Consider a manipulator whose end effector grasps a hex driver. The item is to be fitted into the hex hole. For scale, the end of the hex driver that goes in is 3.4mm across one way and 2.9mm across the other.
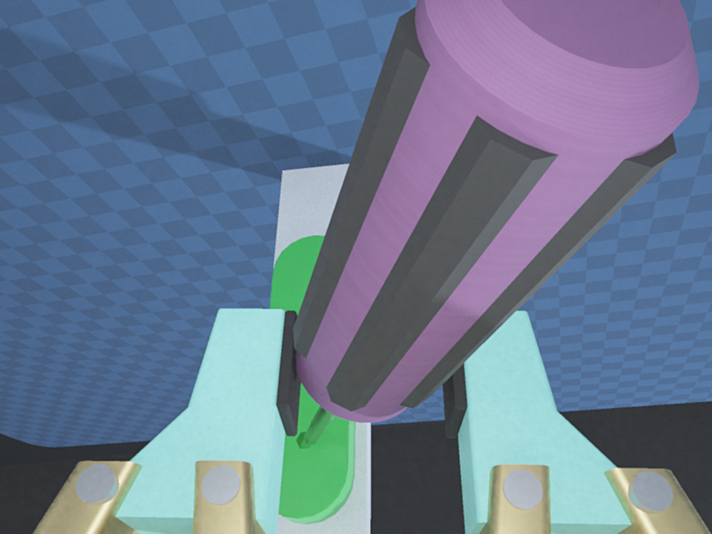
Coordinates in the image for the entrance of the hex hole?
(305, 440)
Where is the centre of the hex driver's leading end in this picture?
(310, 437)
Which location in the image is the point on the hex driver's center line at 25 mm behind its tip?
(333, 400)
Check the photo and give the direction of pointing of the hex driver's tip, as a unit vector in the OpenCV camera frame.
[-0.23, 0.50, 0.84]
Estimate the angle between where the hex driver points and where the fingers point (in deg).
87
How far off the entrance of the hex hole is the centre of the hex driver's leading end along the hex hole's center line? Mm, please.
1.6 mm
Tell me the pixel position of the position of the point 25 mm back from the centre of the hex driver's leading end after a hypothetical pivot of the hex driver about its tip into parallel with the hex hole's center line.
(278, 400)
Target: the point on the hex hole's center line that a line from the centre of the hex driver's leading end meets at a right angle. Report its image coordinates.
(303, 438)
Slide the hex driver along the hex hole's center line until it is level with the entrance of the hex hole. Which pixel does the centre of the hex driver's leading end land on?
(312, 439)
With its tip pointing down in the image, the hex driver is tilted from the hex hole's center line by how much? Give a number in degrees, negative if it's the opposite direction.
0
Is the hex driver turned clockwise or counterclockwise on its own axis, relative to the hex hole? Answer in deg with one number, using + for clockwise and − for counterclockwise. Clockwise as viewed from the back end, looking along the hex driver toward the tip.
0
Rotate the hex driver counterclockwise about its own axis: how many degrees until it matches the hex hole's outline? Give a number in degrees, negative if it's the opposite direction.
0
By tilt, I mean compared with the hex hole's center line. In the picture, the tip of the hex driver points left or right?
left
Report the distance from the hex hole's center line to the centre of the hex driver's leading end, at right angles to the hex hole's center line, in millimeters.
1.7
